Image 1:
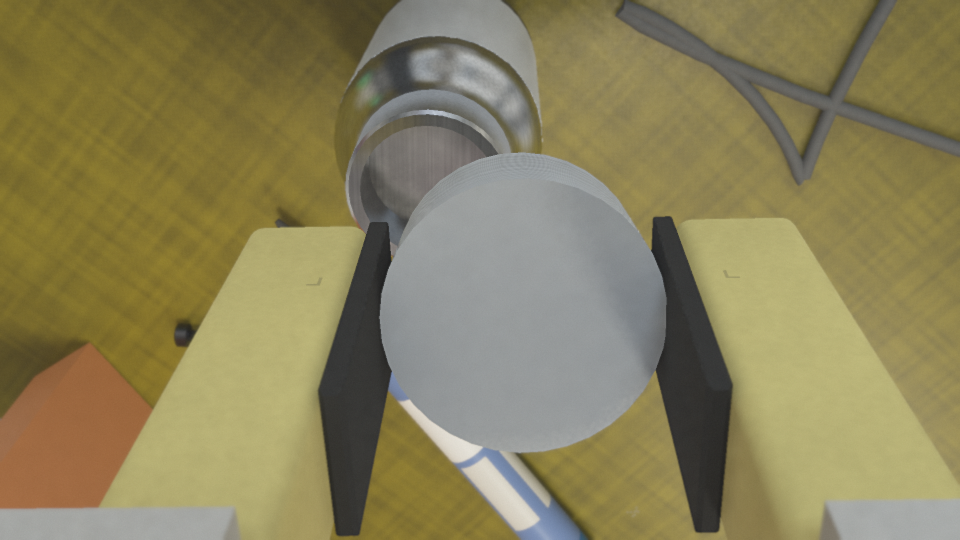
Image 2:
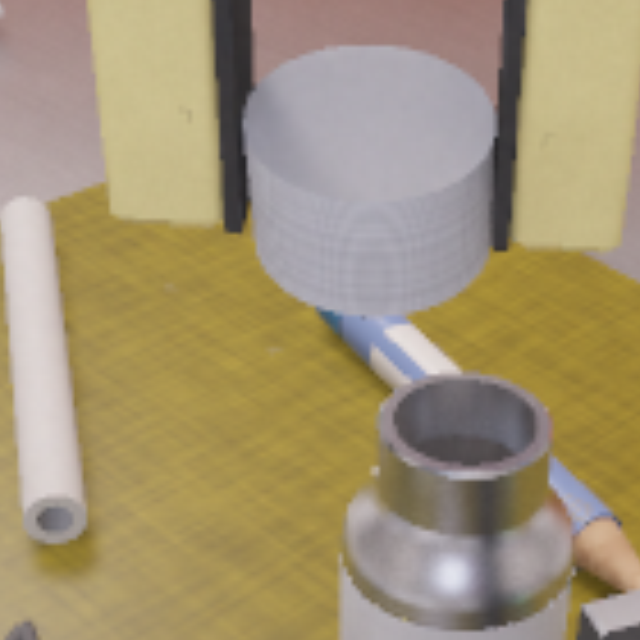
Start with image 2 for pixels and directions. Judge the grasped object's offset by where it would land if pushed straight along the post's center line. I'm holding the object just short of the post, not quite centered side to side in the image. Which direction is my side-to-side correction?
Rightward.
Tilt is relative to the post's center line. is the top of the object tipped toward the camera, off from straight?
yes
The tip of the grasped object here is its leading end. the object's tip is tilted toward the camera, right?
no
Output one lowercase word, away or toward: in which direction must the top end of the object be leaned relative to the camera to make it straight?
away
